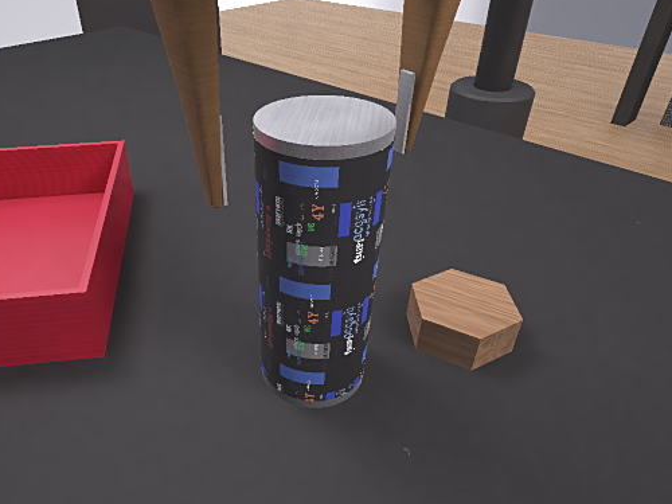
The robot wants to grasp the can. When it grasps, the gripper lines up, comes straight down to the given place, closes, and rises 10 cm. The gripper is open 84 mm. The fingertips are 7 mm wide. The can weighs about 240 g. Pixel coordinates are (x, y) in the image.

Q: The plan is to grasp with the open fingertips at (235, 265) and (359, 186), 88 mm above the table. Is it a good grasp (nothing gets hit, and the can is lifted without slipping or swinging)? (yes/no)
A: yes
